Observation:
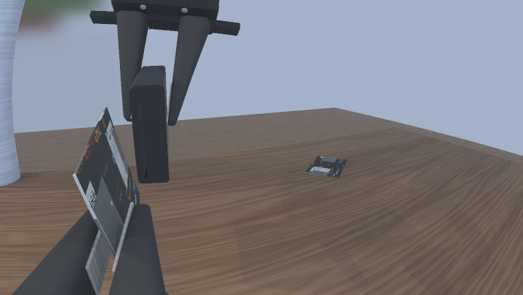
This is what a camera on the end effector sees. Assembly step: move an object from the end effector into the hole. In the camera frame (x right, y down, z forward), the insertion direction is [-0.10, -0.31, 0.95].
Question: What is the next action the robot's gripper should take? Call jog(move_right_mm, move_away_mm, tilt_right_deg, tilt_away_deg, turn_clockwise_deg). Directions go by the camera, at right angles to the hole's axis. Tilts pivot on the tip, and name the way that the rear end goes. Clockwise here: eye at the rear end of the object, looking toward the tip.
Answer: jog(9.6, 1.4, -4, 6, 14)
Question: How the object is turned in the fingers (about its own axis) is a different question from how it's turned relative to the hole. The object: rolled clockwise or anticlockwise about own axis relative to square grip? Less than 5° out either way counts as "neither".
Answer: Anticlockwise
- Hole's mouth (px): [142, 140]
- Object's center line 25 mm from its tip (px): [120, 170]
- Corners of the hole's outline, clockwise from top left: [137, 99], [140, 99], [147, 177], [144, 177]
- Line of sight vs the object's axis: 20.4°
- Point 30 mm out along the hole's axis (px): [138, 161]
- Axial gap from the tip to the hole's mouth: 27.2 mm
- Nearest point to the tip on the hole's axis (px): [138, 159]
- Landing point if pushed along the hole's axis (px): [128, 134]
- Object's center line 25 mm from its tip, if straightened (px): [115, 174]
